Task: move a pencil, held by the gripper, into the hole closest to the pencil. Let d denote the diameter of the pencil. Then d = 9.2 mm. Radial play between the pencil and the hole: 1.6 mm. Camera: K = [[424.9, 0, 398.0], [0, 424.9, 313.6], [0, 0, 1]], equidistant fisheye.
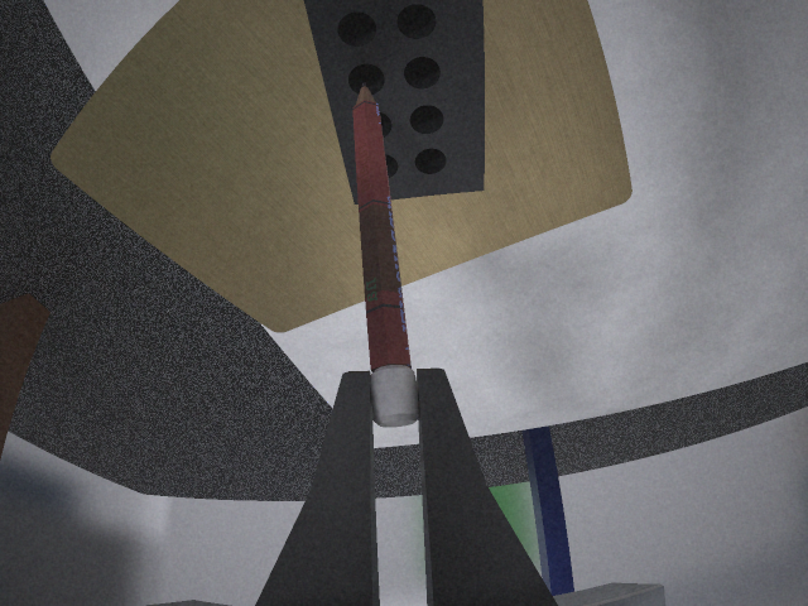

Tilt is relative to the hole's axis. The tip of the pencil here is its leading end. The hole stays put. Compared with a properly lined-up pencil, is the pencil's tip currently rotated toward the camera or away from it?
The tip is rotated 9° toward the camera.
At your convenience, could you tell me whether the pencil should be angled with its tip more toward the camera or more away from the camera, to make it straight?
Away
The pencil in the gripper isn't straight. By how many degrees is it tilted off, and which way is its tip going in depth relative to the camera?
9°, tip toward the camera
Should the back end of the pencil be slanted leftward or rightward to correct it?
It should be slanted leftward.
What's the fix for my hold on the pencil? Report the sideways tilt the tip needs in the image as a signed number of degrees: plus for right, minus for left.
5°
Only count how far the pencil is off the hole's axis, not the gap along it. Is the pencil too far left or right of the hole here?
left
